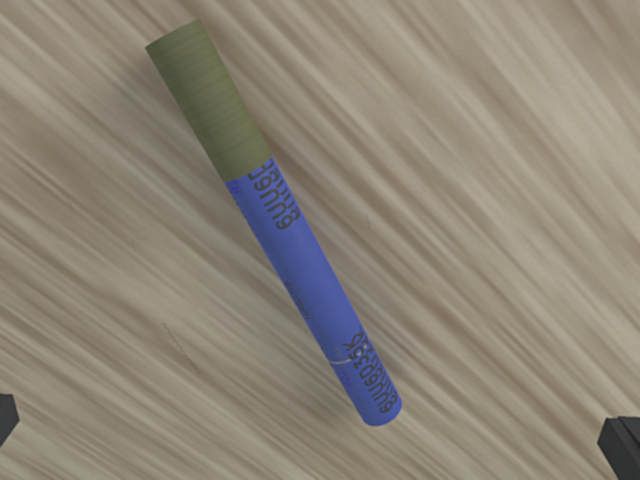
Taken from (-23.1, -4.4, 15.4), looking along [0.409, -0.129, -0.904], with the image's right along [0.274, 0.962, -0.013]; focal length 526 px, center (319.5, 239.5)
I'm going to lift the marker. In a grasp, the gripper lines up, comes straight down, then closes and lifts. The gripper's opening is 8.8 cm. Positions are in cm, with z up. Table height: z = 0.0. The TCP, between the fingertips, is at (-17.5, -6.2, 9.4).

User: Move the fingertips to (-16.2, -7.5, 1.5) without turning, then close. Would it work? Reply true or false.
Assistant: false

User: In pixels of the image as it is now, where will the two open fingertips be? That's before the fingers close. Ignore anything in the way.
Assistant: (141, 261) and (435, 273)

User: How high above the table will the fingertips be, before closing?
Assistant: 1.5 cm
